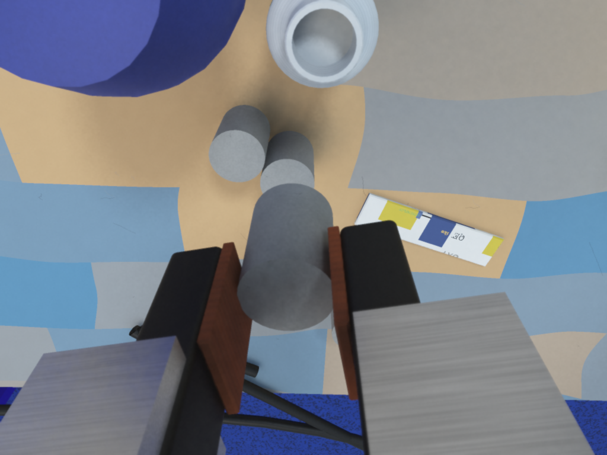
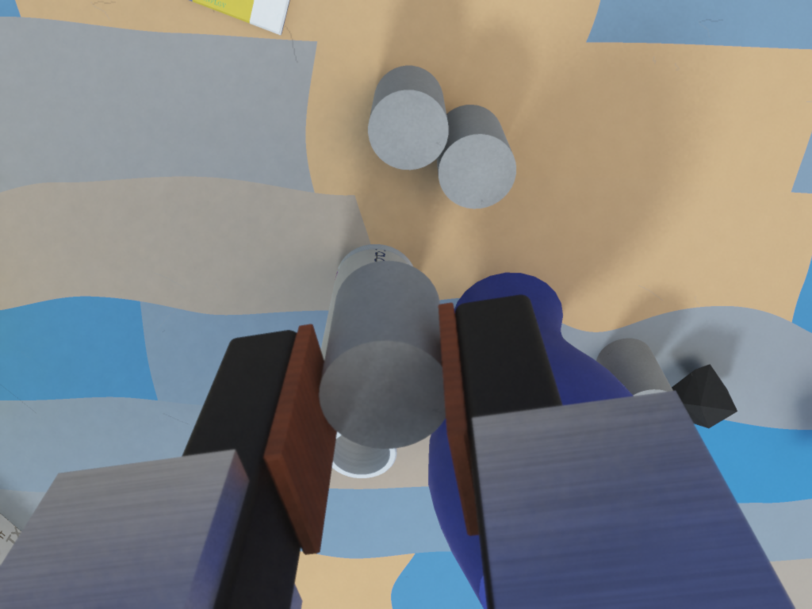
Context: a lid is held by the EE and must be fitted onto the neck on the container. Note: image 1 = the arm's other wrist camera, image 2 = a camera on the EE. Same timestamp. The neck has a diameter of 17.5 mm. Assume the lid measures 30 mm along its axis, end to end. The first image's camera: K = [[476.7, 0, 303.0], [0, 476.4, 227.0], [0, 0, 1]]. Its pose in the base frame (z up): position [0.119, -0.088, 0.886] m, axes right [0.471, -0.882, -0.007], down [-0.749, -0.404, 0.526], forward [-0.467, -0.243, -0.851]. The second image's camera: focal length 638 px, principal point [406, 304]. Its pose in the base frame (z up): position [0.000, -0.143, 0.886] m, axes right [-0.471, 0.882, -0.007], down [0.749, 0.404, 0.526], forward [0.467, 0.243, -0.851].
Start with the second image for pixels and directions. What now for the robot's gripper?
Swing the lid's tail end 4 deg further from the camera, pivoting on its leading end. Shift the lid 3.4 mm to the left and 43.2 mm further from the camera. Then slide it straight on.
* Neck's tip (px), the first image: [324, 43]
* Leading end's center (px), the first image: [293, 217]
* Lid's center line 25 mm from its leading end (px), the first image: [287, 281]
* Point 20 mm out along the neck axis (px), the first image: [327, 65]
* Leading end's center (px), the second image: [387, 308]
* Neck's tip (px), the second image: [360, 453]
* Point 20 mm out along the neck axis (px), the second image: [353, 521]
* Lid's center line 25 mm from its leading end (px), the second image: [386, 379]
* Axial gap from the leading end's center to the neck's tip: 2.8 mm
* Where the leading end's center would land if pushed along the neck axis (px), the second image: [388, 300]
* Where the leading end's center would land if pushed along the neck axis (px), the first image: [293, 211]
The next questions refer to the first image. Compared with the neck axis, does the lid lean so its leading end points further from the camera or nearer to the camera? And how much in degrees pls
Nearer, 4 deg
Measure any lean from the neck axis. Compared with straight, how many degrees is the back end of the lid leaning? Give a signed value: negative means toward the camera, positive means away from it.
+4°
